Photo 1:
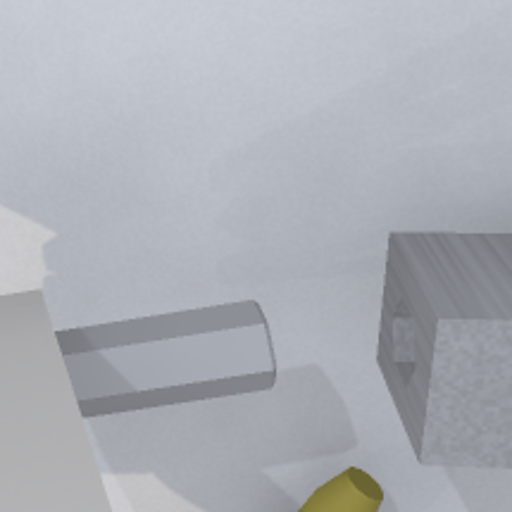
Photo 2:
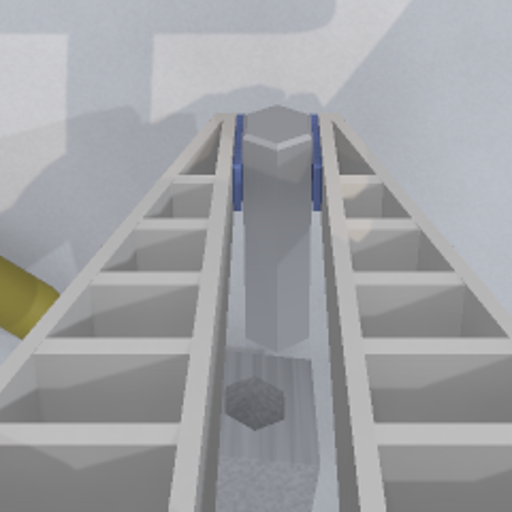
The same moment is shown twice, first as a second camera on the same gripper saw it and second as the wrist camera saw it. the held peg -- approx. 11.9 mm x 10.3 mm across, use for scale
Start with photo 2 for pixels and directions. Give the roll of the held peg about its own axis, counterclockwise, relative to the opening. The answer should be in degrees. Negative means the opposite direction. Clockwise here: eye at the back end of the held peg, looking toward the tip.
-1
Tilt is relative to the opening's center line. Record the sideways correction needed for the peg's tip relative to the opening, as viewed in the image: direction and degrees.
Left, 7°
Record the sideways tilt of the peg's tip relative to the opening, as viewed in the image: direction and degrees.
Right, 7°
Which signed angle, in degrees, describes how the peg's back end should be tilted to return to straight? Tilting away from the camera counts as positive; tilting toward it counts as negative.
+8°
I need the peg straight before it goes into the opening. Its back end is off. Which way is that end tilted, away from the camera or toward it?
Toward the camera.
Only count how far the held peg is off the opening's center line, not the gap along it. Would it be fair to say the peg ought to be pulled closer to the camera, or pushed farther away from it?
pushed
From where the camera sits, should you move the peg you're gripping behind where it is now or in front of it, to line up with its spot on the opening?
Behind
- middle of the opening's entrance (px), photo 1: (403, 341)
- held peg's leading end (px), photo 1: (267, 343)
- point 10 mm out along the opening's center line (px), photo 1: (327, 339)
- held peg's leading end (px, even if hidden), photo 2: (277, 326)
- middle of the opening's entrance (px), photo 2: (254, 402)
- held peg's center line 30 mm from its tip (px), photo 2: (277, 176)
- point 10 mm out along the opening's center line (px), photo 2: (262, 354)
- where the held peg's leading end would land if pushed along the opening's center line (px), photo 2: (262, 418)
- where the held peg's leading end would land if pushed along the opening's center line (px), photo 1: (411, 347)
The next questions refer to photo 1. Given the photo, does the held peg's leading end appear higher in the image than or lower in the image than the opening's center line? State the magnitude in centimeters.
lower, 0.07 cm
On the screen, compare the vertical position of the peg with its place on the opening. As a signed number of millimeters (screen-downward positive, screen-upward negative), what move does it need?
-0.7 mm
